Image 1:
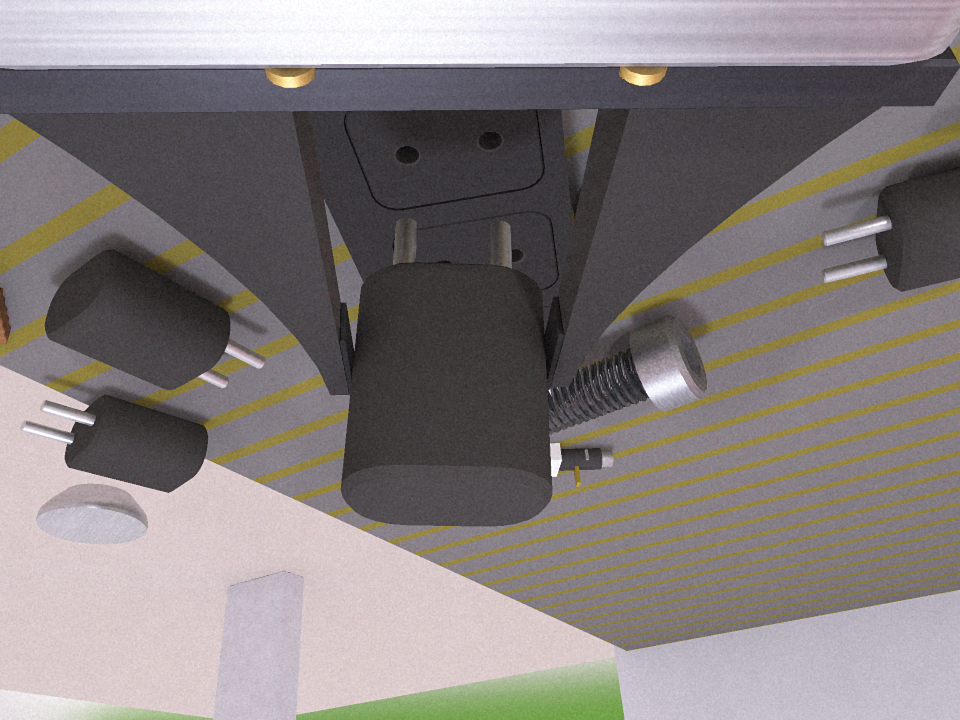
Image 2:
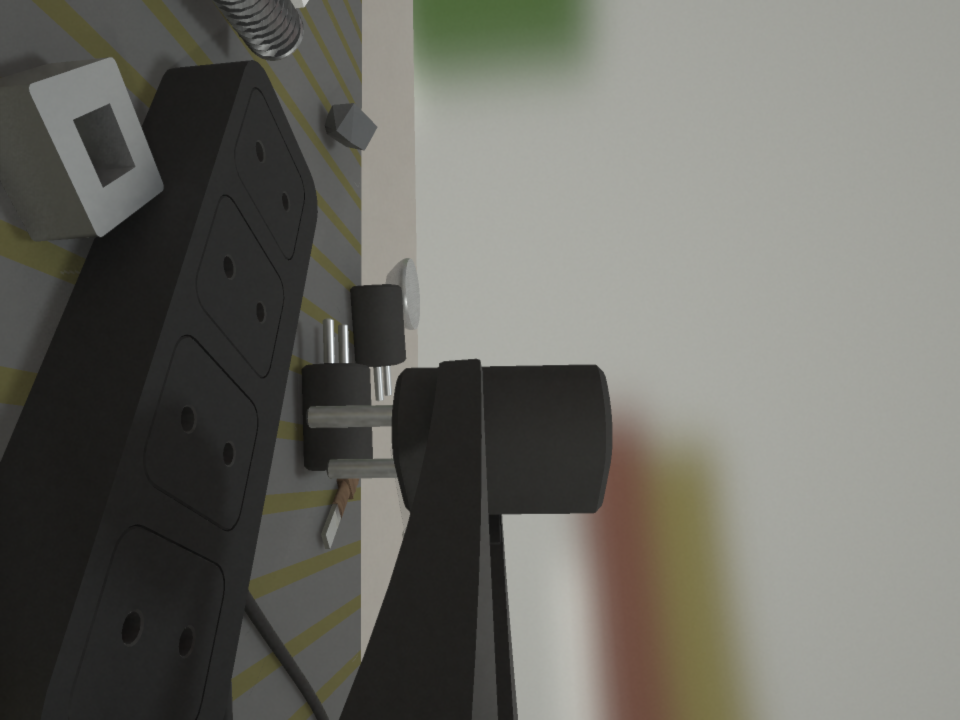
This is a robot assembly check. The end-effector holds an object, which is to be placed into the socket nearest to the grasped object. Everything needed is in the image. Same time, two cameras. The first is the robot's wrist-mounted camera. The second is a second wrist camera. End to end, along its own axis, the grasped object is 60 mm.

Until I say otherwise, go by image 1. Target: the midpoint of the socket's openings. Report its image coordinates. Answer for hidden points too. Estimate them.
(448, 149)
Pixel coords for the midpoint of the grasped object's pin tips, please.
(453, 224)
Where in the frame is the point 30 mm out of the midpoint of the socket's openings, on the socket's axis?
(454, 251)
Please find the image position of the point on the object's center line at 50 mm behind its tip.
(448, 447)
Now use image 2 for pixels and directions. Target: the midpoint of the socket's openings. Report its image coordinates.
(210, 437)
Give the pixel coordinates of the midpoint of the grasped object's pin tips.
(319, 444)
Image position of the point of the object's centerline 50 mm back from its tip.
(552, 441)
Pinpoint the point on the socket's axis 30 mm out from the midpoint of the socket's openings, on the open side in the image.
(342, 432)
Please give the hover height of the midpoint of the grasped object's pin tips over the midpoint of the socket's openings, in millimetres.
25 mm
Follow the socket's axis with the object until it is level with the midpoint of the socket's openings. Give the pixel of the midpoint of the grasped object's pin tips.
(206, 448)
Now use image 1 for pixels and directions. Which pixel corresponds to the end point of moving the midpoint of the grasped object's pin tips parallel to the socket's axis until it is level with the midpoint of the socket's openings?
(448, 138)
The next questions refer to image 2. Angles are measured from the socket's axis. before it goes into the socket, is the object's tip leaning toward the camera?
yes
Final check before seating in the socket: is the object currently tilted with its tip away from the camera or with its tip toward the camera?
It is tilted with its tip 4° toward the camera.
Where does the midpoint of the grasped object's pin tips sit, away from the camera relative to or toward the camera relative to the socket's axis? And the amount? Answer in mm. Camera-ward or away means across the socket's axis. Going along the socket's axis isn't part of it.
toward, 2 mm
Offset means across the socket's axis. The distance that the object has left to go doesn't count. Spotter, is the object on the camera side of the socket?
Yes
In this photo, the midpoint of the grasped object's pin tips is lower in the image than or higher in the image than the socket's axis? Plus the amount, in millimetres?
lower, 2 mm
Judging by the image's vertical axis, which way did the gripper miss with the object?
Down
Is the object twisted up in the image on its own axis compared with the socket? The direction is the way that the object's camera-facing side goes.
yes
